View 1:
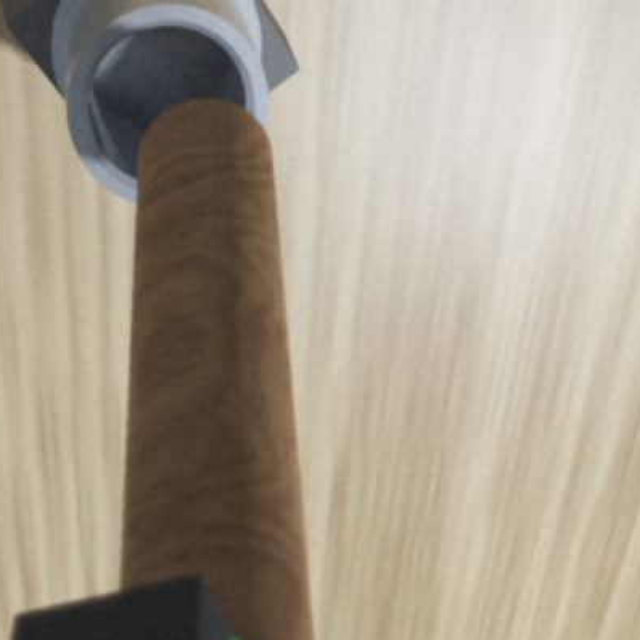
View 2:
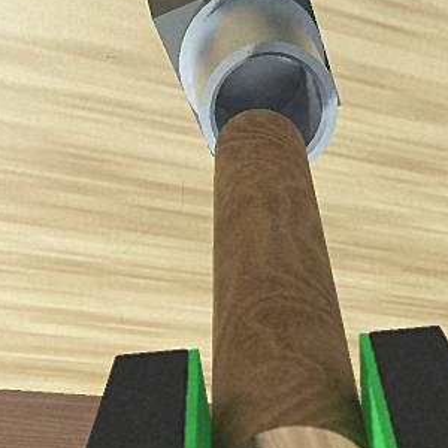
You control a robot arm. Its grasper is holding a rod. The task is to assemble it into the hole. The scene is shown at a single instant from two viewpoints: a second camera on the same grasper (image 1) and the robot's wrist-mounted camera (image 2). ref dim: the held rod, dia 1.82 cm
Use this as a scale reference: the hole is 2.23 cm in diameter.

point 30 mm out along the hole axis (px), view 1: (186, 209)

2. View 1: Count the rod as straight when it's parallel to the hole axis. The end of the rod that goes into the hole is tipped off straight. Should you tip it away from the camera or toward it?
away

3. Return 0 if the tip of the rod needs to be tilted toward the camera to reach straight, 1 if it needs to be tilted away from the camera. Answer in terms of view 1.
1
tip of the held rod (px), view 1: (205, 161)
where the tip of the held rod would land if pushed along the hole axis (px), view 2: (252, 131)
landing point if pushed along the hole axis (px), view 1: (198, 129)
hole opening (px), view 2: (269, 114)
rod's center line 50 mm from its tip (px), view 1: (210, 419)

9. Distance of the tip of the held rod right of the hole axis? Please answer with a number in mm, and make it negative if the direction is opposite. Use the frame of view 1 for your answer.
3.6

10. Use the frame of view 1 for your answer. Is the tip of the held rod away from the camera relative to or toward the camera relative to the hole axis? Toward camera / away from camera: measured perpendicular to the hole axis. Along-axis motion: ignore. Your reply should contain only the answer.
away

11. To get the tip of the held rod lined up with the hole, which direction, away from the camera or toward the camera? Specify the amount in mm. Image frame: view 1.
toward, 3.4 mm
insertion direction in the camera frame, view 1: [-0.08, -0.68, 0.73]
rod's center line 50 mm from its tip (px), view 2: (272, 275)
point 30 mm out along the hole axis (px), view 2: (296, 188)

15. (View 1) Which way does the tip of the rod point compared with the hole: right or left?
Right

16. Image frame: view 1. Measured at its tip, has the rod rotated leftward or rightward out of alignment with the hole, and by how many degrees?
Rightward, 6°
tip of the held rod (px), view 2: (260, 156)
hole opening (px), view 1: (168, 112)

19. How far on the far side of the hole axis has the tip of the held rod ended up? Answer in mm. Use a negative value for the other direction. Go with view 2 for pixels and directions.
2.1

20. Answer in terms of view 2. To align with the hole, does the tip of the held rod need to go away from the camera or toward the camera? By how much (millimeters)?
toward, 2.1 mm
